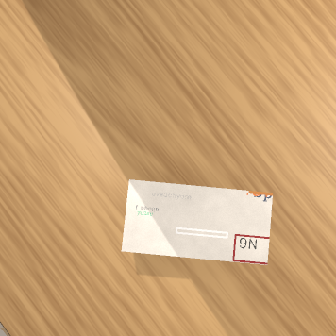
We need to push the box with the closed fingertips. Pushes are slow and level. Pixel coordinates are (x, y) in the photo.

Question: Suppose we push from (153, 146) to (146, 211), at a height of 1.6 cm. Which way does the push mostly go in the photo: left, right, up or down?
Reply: down

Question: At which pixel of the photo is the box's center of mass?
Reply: (197, 220)

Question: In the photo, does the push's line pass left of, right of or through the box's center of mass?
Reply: Left of it

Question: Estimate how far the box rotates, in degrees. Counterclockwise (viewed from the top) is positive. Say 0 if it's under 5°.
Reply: 26
